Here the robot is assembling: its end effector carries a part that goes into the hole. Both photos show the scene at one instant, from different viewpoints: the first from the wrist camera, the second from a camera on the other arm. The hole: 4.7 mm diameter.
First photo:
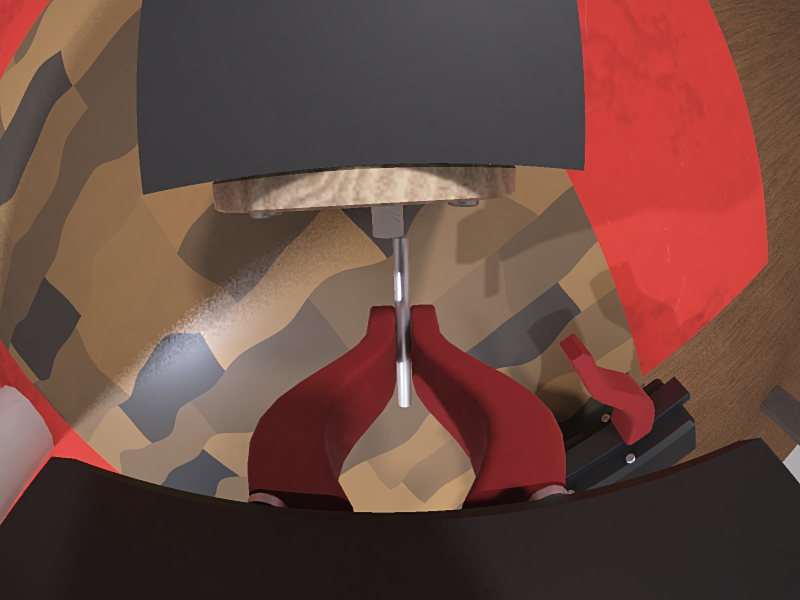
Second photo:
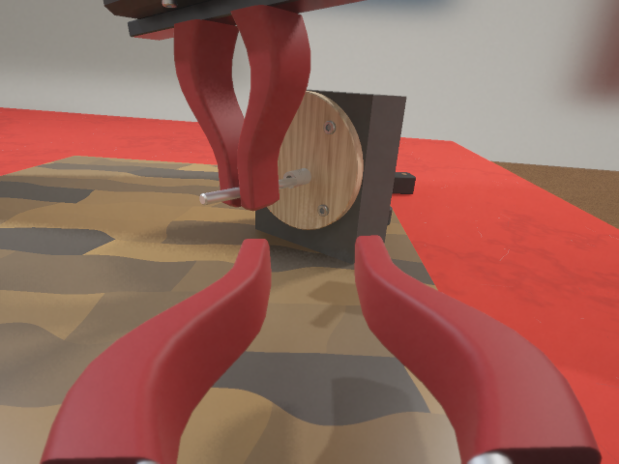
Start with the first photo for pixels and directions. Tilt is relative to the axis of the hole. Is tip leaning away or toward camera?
away
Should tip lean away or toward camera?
toward
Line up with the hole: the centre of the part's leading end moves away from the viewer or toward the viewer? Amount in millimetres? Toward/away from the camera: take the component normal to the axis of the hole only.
0.2 mm toward
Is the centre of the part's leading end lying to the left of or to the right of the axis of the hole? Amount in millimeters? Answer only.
3.3 mm right
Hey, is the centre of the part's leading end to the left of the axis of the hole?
No
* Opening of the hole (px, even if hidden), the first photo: (388, 235)
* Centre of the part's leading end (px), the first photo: (400, 235)
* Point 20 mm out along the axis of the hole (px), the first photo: (390, 304)
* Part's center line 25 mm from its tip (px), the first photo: (402, 321)
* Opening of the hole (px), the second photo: (289, 180)
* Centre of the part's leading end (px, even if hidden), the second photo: (294, 181)
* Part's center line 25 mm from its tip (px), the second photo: (258, 188)
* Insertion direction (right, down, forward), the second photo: [0.59, -0.27, 0.76]
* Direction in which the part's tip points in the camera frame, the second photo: [0.59, -0.23, 0.77]
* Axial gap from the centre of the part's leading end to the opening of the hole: 0.2 mm
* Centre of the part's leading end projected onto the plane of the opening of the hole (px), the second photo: (294, 181)
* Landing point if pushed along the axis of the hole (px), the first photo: (400, 234)
